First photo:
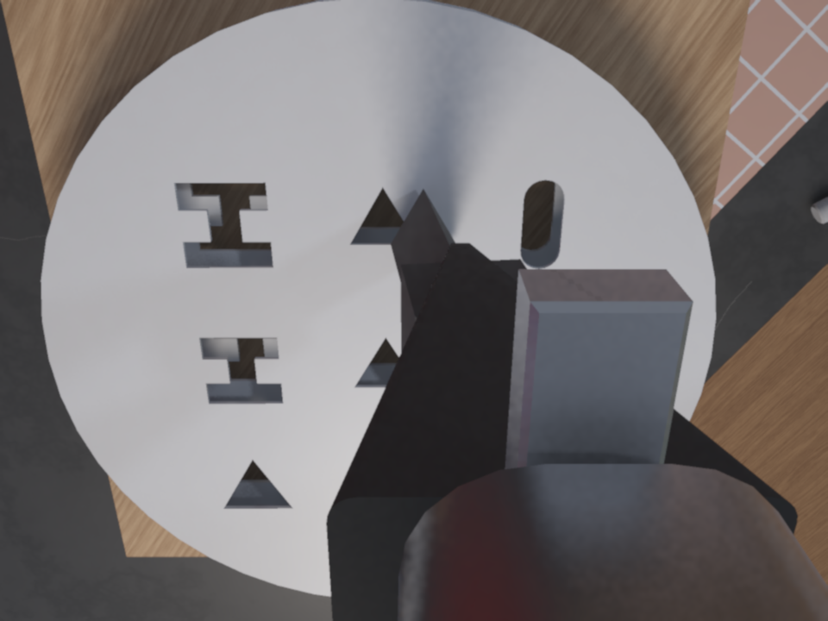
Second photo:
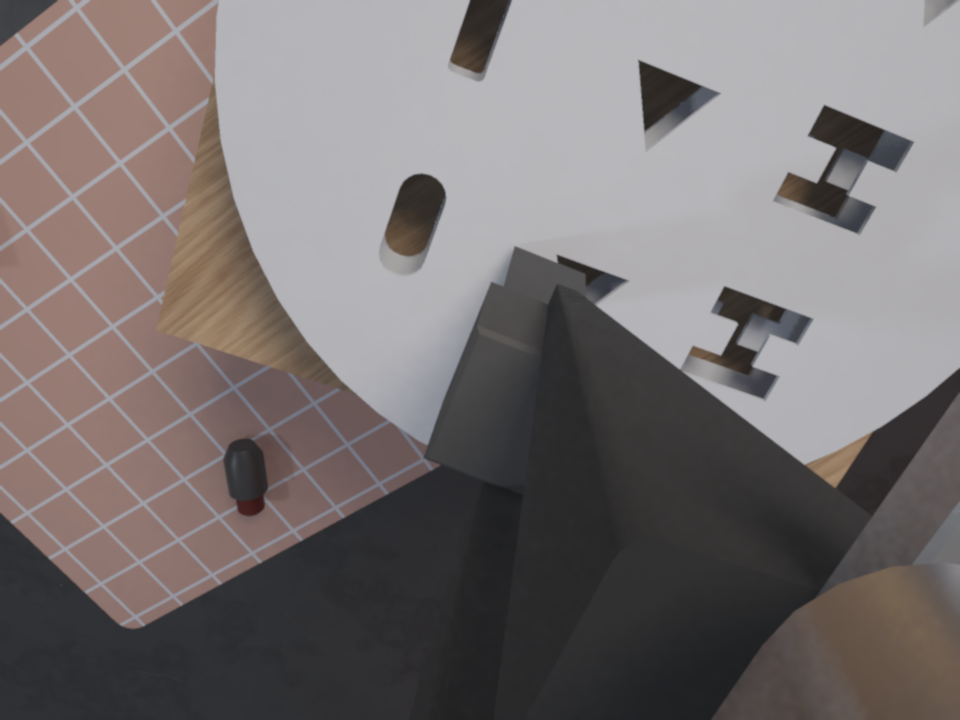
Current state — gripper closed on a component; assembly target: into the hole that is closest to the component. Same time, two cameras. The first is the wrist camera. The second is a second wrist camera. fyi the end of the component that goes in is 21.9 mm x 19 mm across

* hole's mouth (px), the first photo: [383, 226]
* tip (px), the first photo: [423, 225]
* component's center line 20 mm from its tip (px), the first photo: [431, 247]
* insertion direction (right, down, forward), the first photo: [0.00, -0.43, 0.90]
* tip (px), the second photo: [541, 279]
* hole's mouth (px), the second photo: [584, 287]
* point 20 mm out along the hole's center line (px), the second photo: [592, 313]
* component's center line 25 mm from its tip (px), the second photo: [537, 306]
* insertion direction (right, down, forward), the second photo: [0.00, -0.43, 0.90]
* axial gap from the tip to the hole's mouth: 2.6 mm
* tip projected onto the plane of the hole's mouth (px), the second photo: [540, 276]
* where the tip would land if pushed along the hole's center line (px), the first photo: [422, 222]
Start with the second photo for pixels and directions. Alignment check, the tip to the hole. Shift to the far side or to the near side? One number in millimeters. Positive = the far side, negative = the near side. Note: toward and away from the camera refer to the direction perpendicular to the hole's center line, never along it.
7.0
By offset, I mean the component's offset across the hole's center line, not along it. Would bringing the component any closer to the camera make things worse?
Yes
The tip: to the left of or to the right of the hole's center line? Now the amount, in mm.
11.3 mm left
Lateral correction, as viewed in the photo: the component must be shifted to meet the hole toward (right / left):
Right
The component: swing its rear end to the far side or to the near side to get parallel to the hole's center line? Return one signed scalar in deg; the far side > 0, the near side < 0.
5
